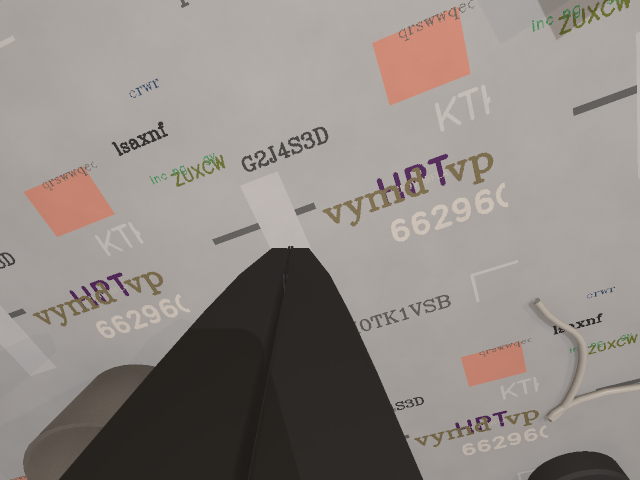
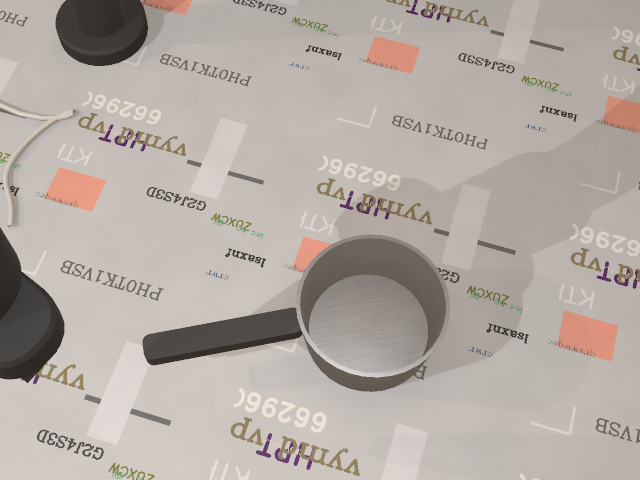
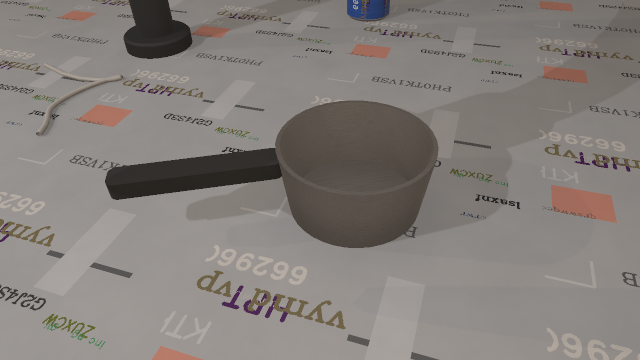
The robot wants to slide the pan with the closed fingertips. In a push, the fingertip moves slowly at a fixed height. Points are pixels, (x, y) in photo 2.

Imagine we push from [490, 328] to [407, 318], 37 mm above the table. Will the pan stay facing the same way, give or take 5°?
Yes.
